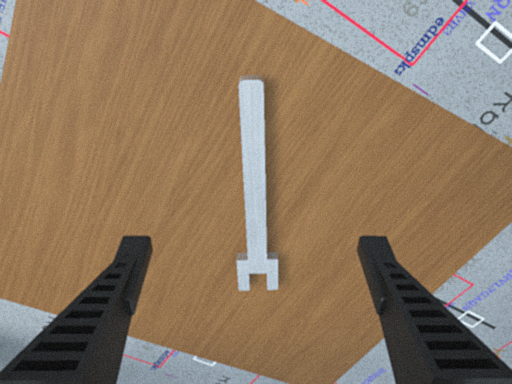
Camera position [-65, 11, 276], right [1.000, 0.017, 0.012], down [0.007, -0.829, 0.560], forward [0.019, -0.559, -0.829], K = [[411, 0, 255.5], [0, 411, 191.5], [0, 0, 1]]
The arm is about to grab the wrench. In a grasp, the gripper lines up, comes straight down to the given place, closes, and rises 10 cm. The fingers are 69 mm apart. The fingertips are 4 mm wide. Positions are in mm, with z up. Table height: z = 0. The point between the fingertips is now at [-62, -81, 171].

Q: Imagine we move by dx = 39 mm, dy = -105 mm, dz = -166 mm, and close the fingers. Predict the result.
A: A finger hits the wrench on the way in.

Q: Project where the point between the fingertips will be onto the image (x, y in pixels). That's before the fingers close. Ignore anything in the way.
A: [298, 206]

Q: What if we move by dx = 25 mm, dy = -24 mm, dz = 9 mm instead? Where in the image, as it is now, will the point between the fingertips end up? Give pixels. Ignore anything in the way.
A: [325, 312]

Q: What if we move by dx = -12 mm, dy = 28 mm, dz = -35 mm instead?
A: [222, 121]

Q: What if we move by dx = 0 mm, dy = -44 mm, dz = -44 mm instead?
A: [252, 251]

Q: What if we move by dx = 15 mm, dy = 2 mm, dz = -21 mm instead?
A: [294, 201]

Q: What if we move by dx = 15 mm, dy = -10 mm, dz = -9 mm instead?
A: [294, 248]

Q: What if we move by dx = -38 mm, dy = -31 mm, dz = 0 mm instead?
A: [153, 306]

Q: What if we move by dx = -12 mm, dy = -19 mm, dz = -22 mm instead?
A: [223, 242]

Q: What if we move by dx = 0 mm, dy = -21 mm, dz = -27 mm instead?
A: [253, 238]
